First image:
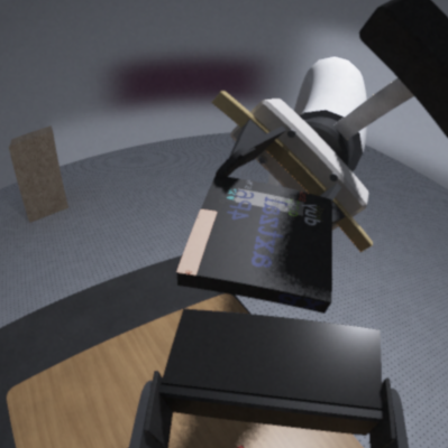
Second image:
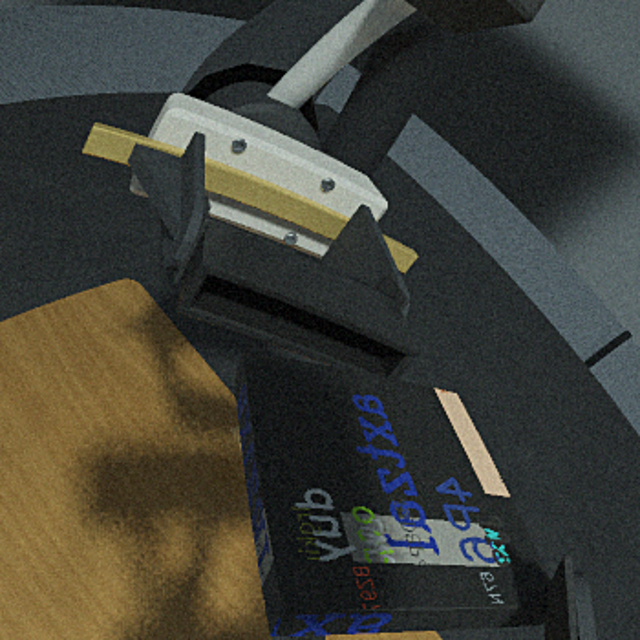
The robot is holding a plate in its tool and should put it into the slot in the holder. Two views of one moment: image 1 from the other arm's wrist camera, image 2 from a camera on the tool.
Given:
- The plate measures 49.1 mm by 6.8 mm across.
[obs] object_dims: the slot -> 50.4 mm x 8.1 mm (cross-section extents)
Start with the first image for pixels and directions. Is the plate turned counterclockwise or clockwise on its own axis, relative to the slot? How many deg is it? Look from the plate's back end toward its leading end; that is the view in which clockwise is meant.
Counterclockwise, 11°
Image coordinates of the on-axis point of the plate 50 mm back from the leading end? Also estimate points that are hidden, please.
(271,199)
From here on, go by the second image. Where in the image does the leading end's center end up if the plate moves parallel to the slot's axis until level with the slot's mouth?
(342,347)
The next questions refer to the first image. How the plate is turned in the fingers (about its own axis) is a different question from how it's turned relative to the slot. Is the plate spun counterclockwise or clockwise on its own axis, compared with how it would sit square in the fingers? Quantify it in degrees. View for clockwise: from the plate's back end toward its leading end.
Clockwise, 29°
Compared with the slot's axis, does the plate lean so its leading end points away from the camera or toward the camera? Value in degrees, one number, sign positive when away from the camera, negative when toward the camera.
+2
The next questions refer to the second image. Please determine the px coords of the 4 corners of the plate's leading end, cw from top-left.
(242,350), (456,393), (442,414), (234,378)
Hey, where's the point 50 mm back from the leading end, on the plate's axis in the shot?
(422,583)
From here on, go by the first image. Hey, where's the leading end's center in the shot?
(253,292)
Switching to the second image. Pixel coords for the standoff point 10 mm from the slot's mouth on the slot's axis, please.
(311,357)
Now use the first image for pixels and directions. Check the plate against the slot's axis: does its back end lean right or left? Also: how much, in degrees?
Left, 1°
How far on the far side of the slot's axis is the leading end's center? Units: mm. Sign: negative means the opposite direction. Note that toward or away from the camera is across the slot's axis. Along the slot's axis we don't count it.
+1.5
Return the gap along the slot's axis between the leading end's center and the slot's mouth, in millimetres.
13.4 mm
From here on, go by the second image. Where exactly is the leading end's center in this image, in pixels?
(352,383)
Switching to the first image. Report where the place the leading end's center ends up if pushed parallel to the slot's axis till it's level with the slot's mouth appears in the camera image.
(246,326)
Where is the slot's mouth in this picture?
(280,329)
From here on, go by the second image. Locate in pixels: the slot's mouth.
(306,331)
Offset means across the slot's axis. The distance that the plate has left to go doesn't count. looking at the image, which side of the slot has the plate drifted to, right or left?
right
